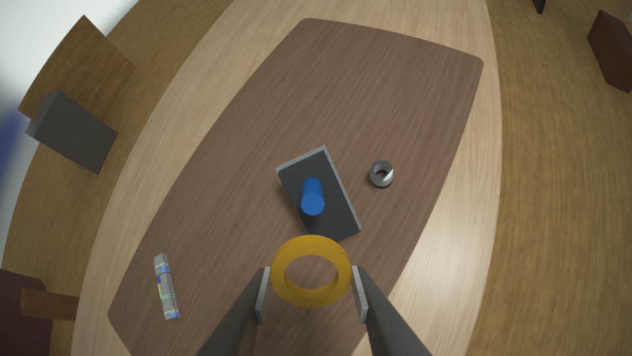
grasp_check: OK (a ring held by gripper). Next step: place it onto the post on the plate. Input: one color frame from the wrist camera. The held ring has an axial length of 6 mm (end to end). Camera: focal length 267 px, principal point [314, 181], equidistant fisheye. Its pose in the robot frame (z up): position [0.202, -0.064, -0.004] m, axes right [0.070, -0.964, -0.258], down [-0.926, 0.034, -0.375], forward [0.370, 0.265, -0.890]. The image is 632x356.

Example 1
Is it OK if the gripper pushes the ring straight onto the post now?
Yes. It's lined up and straight, so slide it straight on.

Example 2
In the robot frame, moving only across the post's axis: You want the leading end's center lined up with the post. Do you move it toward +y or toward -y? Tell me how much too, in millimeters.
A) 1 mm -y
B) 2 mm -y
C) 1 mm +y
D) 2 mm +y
B

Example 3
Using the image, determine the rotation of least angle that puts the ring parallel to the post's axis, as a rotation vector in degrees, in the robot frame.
[0, 0, 0]

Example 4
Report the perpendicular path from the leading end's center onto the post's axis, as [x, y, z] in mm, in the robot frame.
[-0.2, -1.6, -0.7]
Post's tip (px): [312, 204]
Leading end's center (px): [311, 269]
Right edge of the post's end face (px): [324, 204]
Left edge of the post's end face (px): [301, 204]
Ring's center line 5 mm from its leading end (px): [311, 276]
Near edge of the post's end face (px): [312, 193]
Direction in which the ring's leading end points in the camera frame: [-0.02, -0.25, 0.97]
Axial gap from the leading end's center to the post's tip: 78 mm
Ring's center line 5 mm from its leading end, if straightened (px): [311, 276]
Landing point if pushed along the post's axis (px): [310, 203]
